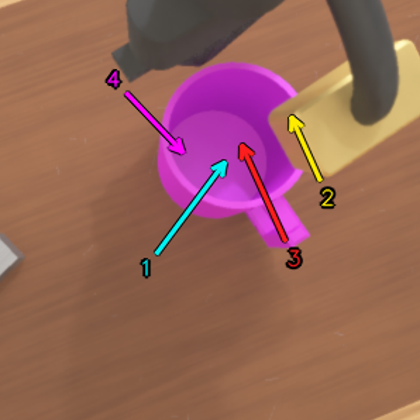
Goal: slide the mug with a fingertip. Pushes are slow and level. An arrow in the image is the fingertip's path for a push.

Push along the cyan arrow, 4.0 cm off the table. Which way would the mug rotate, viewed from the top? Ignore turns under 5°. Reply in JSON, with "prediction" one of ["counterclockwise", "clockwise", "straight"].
{"prediction": "straight"}
